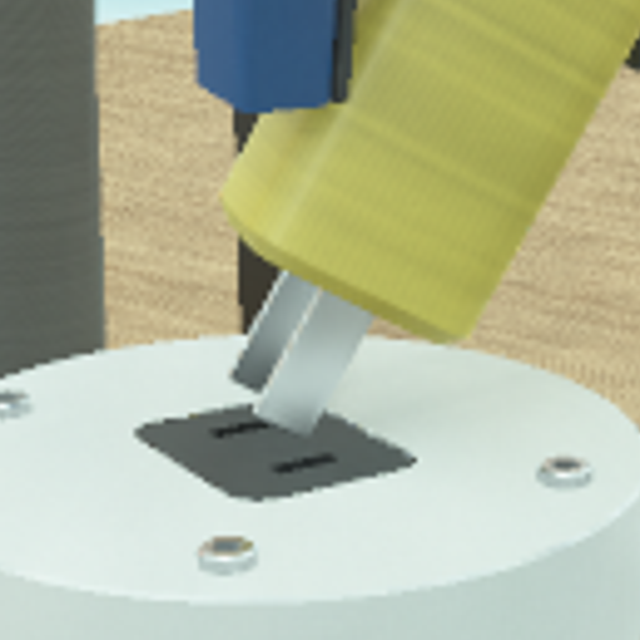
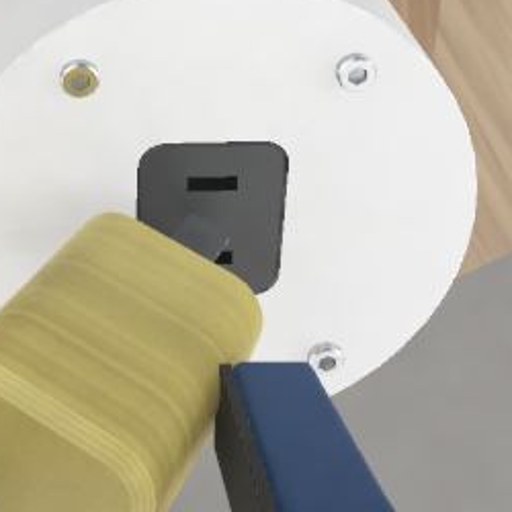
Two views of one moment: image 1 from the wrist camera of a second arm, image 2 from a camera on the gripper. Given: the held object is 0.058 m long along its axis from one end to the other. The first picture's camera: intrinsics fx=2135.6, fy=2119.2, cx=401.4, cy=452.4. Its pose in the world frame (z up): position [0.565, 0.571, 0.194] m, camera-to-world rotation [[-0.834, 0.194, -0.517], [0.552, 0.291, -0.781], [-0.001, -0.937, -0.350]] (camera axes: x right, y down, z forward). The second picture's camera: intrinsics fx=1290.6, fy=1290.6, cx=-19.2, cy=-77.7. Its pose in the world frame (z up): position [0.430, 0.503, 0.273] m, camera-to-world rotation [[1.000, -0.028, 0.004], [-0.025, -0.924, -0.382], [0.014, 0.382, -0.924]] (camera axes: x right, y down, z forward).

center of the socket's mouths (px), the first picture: (272, 445)
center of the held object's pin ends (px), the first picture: (264, 408)
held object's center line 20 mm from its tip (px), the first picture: (355, 242)
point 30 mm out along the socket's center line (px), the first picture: (265, 160)
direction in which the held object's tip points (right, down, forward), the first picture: [-0.48, 0.86, 0.17]
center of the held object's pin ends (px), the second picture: (195, 261)
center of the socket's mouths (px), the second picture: (210, 221)
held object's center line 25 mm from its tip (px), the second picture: (130, 346)
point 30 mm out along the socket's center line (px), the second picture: (253, 366)
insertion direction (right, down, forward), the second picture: [-0.01, -0.38, 0.92]
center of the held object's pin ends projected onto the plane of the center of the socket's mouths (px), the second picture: (192, 252)
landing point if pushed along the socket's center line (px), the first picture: (265, 426)
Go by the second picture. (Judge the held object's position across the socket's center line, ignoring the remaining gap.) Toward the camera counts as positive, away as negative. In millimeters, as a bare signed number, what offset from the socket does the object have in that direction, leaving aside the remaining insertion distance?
-4.6
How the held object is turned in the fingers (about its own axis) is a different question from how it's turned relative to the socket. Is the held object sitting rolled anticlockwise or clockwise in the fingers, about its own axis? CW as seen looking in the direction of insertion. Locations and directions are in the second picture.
clockwise
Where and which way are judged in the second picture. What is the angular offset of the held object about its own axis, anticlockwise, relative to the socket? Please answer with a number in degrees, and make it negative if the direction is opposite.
-17
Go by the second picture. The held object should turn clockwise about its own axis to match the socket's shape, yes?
no
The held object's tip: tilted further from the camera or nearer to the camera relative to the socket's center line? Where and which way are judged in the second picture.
further
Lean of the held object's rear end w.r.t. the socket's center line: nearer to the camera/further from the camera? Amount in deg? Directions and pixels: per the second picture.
17 degrees nearer
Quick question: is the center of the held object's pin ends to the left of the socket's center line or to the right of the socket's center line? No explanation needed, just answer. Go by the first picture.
left
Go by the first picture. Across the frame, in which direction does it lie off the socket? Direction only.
left
